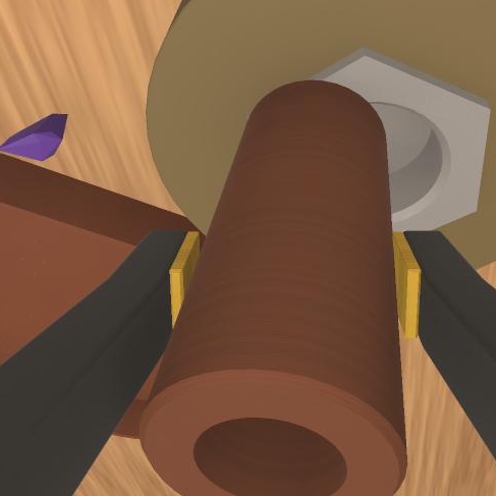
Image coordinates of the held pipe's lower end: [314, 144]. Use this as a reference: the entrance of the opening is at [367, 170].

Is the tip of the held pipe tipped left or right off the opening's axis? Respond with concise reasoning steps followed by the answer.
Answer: Tip at [314, 144]
50 mm back along its center line: [295, 282]
If it were straight, that would be at [315, 301]
The difference has a component of 17.4 px left
At about 5.11 px/mm, that's 17.4 / 5.11 = 3.4 mm
Its rear end leans asin(3.4 / 50) = 4° that way, so its tip points right
Answer: Right

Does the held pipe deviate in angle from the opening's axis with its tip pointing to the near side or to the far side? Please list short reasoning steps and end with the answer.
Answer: Tip at [314, 144]
50 mm back along its center line: [295, 282]
If it were straight, that would be at [315, 301]
The difference has a component of 17.9 px to the near side
At about 3.24 px/mm, that's 17.9 / 3.24 = 5.5 mm
Its rear end leans asin(5.5 / 50) = 6° that way, so its tip points to the far side
Answer: Far side

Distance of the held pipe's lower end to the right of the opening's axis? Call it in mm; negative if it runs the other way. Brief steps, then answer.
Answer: Tip at [314, 144], opening at [367, 170]
Gap along the axis ≈ 2.6 mm
Pushed straight in, it lands at [314, 138]
Its miss has a component of 50.8 px left
Scale that way ≈ 3.6 px/mm
Offset = 50.8 / 3.6 = 14.1 mm
Answer: -14.1

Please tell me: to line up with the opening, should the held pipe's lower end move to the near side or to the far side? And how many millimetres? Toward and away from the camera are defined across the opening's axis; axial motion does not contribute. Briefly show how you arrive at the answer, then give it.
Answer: Tip at [314, 144], opening at [367, 170]
Gap along the axis ≈ 2.6 mm
Pushed straight in, it lands at [314, 138]
Its miss has a component of 34.8 px to the near side
Scale that way ≈ 2.78 px/mm
Offset = 34.8 / 2.78 = 12.5 mm
Answer: 12.5 mm to the far side

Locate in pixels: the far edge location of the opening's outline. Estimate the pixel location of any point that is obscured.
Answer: [369, 222]

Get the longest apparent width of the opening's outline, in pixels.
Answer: 151

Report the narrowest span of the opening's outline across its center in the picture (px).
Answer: 113

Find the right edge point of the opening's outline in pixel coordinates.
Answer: [443, 165]

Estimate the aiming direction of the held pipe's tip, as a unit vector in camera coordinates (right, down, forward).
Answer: [0.10, -0.51, 0.85]

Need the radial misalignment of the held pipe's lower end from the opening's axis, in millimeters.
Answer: 18.9
